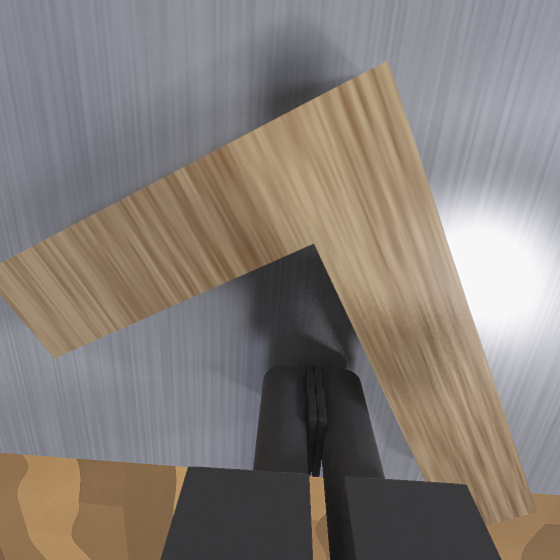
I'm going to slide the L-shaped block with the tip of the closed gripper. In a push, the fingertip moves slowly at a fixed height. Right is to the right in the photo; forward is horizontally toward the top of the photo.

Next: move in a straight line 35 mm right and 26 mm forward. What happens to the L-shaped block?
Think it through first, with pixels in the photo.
The push goes from (310, 390) to (450, 312).
In the photo, it goes mostly right.
The center of mass is at (327, 301). Projected to the push's height, it's at (325, 289).
The push's line passes below the center of mass.
Pushing right, below the center of mass, turns it counterclockwise.
Answer: It slides, and turns counterclockwise by about 30° (seen from above).
